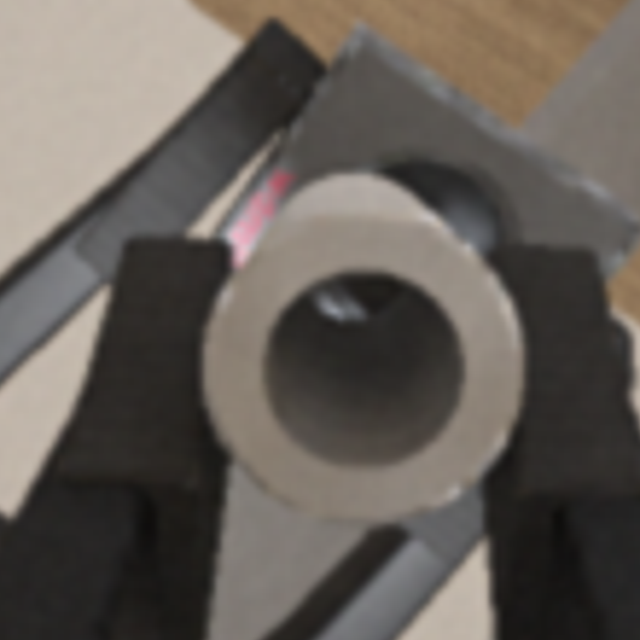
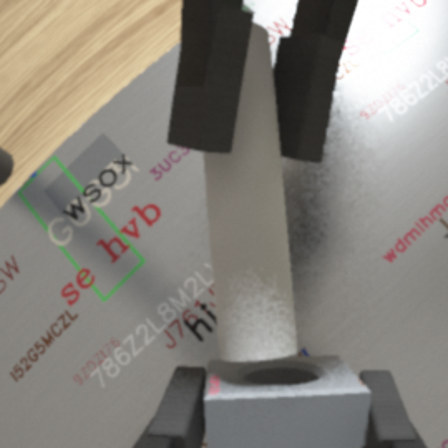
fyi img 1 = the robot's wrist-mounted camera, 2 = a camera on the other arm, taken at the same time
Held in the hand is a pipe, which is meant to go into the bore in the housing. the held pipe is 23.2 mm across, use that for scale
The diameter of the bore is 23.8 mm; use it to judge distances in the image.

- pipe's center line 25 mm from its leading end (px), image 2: (251, 271)

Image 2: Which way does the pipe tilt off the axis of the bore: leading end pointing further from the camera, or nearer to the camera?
nearer
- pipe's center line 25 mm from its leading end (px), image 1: (355, 279)
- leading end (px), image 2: (259, 354)
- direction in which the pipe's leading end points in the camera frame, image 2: [0.09, 0.99, 0.09]
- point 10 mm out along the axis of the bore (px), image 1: (421, 266)
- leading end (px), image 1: (353, 262)
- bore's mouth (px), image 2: (280, 372)

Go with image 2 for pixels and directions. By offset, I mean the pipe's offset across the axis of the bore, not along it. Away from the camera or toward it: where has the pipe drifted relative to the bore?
Toward it

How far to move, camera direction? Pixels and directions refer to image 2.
5.8 mm away from the camera.

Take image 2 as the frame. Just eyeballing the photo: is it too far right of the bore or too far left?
It's too far left.

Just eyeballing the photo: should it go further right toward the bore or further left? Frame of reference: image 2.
It should go further right.
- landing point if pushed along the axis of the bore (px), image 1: (354, 251)
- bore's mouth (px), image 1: (419, 250)

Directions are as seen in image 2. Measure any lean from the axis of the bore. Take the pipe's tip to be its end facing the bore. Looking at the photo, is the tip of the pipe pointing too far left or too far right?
It's pointing too far right.

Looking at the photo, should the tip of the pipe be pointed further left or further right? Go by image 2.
It should be pointed further left.
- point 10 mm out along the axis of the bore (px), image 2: (280, 341)
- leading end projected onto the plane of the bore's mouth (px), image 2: (259, 377)

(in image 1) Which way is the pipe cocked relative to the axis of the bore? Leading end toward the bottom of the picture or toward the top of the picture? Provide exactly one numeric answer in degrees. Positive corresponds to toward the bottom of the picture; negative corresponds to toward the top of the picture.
8

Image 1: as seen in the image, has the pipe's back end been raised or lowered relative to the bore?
it's been raised.
